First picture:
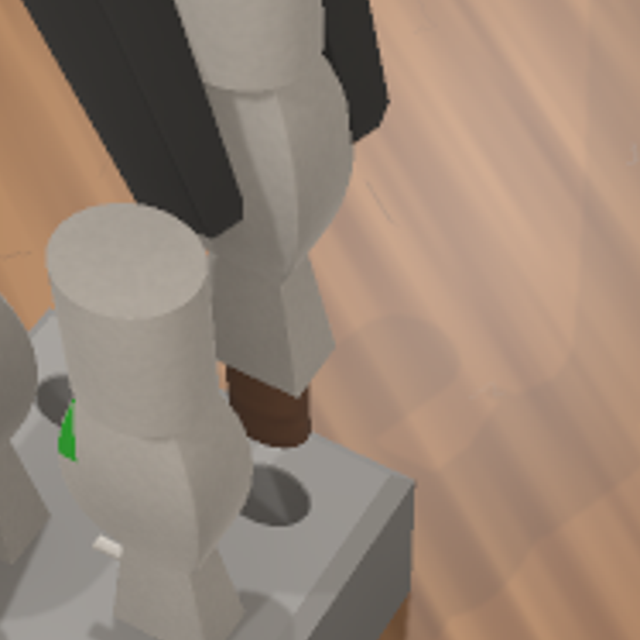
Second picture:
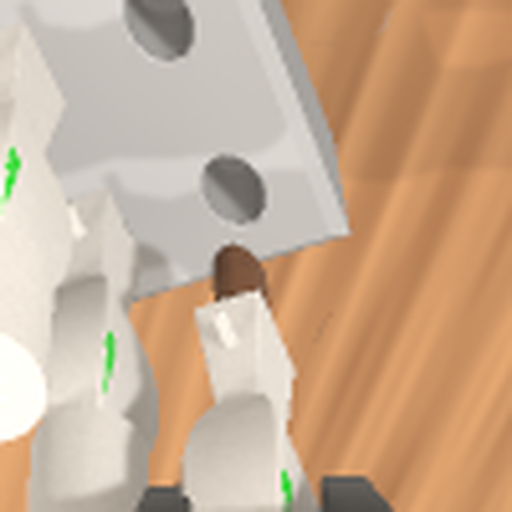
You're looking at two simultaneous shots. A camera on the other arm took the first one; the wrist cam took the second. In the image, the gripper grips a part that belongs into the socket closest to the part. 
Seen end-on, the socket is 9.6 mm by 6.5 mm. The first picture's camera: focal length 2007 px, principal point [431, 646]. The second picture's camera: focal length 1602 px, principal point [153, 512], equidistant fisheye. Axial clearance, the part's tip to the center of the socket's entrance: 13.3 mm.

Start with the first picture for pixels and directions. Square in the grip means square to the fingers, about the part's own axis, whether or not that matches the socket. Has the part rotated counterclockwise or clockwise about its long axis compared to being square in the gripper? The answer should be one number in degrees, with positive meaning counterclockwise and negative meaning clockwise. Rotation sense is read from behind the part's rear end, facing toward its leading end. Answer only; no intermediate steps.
17

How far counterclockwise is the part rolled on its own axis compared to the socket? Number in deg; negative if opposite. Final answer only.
0

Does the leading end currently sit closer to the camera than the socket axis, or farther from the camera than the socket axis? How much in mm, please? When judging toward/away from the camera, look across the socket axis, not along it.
Closer, 1.2 mm

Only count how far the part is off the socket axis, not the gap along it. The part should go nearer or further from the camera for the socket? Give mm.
Further, 1.2 mm.

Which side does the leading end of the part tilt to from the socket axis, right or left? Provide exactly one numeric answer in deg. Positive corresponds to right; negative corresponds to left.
0

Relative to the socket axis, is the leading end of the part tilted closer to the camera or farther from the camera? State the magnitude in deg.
0°

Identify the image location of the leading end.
[270, 423]

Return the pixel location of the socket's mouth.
[265, 494]

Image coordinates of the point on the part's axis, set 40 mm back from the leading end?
[247, 110]

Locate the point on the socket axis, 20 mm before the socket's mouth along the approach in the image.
[256, 369]

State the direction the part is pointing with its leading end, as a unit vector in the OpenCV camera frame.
[-0.02, 0.51, 0.86]

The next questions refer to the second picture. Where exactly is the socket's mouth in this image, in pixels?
[233, 191]

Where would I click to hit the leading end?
[239, 274]

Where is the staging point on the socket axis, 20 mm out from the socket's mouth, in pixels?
[242, 301]

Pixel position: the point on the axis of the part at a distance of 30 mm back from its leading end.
[254, 469]

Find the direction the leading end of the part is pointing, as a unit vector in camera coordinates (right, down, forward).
[0.00, -0.70, 0.71]

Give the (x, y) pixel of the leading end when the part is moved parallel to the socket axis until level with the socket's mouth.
[234, 203]

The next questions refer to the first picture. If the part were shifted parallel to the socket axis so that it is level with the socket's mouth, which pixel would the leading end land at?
[275, 503]
